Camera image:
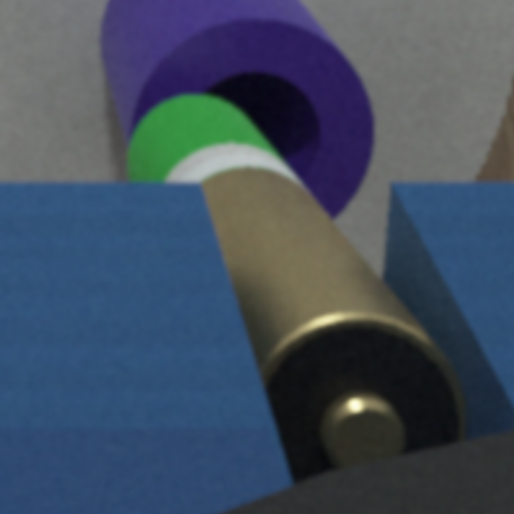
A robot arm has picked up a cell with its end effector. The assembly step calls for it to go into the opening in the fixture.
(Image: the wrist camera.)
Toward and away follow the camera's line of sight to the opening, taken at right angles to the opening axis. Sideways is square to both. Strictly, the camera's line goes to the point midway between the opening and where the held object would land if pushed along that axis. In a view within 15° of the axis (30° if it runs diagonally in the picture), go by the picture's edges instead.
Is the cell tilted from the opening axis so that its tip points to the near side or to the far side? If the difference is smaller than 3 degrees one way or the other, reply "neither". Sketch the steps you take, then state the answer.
If it were straight, the cell would be seen about 25° from end-on
It's seen about 18° from end-on
Its rear end leans 25 - 18 = 7° to the near side, so its tip points to the far side
Answer: far side

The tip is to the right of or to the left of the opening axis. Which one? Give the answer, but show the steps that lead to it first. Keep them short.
Tip at [194, 161], opening at [252, 136]
Gap along the axis ≈ 4.3 mm
Pushed straight in, it lands at [185, 139]
Its miss has a component of 62.0 px left
Scale that way ≈ 12.46 px/mm
Offset = 62.0 / 12.46 = 5.0 mm
Answer: left

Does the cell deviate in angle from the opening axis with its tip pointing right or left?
left
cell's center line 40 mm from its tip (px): [334, 390]
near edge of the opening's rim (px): [225, 77]
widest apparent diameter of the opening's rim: 137 px
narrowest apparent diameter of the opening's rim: 128 px
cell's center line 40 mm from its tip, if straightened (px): [328, 492]
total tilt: 7 degrees
